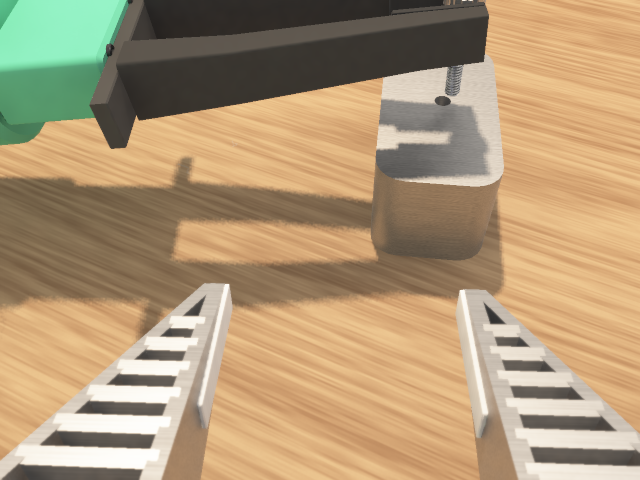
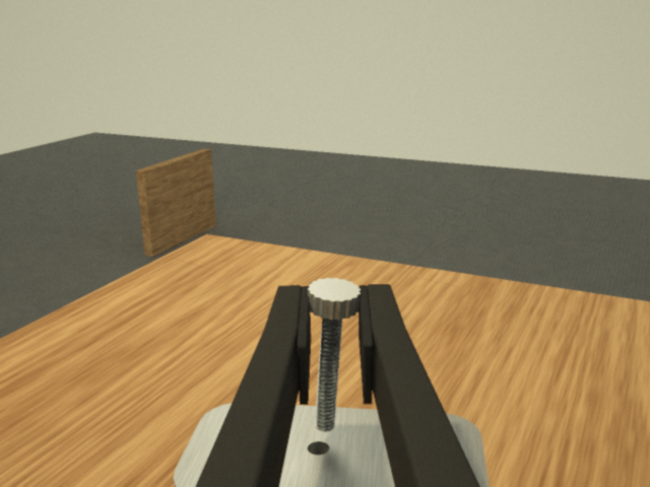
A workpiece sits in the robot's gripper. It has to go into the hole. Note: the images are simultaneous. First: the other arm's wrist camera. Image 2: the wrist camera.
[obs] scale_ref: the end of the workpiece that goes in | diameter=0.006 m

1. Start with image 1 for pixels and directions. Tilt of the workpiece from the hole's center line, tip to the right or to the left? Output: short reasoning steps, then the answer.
Tip at (452, 92)
30 mm back along its center line: (460, 27)
If it were straight, that would be at (464, 23)
The difference has a component of 2.7 px to the left
At about 2.82 px/mm, that's 2.7 / 2.82 = 1.0 mm
Its top leans asin(1.0 / 30) = 2° that way, so its tip points to the right
Answer: right

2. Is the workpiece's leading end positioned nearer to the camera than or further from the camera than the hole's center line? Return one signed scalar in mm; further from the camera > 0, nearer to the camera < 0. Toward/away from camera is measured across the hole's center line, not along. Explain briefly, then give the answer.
Image 1: tip at (452, 92), hole at (442, 100)
Image 2: tip at (324, 426), hole at (318, 448)
Let g be the gap along the axis, d the offset away from image 1's camera, and s the offset to the right in image 1
s ≈ 3.1 mm
In image 1 it looks 3.8 mm out along the axis: 0.8 g + 0.6 d = 3.8
In image 2 it looks 2.0 mm across the axis (right is positive): -0.97 d + 0.26 s = 2.0
Solving: g = 5.7 mm, d = -1.2 mm
Answer: -1.2

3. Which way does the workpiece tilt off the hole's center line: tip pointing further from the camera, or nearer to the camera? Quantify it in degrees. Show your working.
Tip at (452, 92)
30 mm back along its center line: (460, 27)
If it were straight, that would be at (464, 23)
The difference has a component of 3.8 px nearer to the camera
At about 1.5 px/mm, that's 3.8 / 1.5 = 2.5 mm
Its top leans asin(2.5 / 30) = 5° that way, so its tip points further from the camera
Answer: further, 5°

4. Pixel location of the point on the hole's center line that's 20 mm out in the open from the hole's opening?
(449, 58)

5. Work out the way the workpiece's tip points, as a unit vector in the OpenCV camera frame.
[0.07, 0.58, 0.81]

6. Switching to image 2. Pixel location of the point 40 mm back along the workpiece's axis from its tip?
(333, 306)

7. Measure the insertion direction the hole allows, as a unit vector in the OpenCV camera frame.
[0.02, 0.95, 0.33]

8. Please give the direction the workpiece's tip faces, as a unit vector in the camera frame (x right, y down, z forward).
[-0.06, 0.93, 0.37]

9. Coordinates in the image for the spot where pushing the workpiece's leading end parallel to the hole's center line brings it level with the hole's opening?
(325, 442)

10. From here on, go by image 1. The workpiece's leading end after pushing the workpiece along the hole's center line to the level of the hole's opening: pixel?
(449, 103)

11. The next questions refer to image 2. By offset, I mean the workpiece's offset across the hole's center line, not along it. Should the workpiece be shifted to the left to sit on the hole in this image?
Yes
